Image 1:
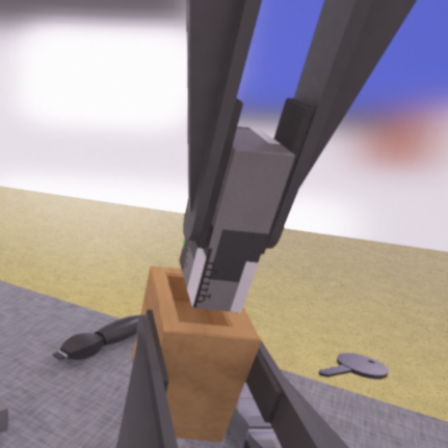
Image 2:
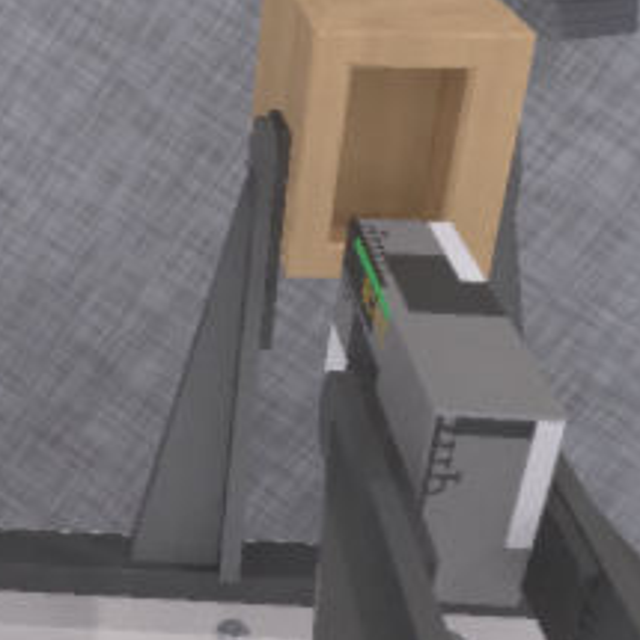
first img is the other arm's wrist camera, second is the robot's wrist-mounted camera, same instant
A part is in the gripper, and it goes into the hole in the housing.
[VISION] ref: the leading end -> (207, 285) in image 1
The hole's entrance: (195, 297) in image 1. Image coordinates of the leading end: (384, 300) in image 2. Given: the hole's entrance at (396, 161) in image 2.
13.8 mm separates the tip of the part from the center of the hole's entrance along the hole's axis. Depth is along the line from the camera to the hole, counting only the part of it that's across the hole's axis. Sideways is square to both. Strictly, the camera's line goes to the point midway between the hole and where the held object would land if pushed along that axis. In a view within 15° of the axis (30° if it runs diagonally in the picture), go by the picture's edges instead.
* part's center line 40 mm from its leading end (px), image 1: (246, 147)
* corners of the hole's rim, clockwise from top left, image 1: (167, 273), (209, 277), (229, 325), (179, 320)
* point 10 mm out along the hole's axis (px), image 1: (202, 271)
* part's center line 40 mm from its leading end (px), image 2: (471, 499)
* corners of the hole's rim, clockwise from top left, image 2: (352, 68), (470, 70), (438, 248), (329, 245)
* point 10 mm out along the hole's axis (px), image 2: (414, 192)
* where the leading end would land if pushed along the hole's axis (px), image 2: (363, 251)
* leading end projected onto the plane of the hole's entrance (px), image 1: (196, 323)

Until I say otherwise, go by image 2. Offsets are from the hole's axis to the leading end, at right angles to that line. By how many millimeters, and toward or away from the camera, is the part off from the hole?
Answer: 11 mm away from the camera.

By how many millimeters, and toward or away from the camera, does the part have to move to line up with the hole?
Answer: 11 mm toward the camera.

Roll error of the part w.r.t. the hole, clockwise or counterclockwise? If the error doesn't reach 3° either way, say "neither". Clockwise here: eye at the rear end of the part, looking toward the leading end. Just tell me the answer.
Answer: neither

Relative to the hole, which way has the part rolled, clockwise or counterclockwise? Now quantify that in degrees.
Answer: clockwise, 1°

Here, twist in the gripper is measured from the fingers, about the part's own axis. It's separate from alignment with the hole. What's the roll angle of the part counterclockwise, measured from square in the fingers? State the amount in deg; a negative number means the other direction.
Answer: 0

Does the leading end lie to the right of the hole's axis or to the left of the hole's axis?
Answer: left
